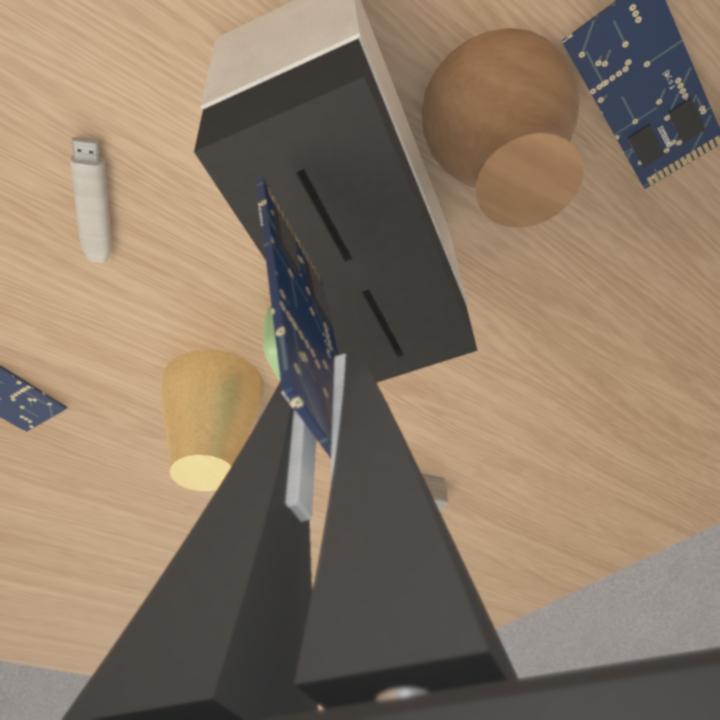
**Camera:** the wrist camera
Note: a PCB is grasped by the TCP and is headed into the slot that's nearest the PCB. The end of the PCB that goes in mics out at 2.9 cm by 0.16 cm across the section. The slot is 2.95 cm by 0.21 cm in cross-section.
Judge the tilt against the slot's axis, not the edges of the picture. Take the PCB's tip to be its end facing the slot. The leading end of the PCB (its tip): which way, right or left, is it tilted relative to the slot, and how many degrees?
Left, 6°
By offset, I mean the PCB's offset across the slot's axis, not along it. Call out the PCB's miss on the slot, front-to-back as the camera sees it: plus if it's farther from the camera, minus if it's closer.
-8.6 mm
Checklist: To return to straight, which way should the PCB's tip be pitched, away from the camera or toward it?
The tip should be pitched 7° toward the camera.
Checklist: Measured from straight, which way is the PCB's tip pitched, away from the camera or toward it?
The tip is pitched 7° away from the camera.
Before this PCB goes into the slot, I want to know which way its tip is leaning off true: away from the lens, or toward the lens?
Away from the lens
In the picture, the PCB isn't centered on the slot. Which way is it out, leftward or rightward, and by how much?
Leftward, 8.5 mm
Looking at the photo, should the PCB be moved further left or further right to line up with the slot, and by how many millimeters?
Further right, 8.5 mm
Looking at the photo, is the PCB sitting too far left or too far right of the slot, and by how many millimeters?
Too far left, 8.5 mm
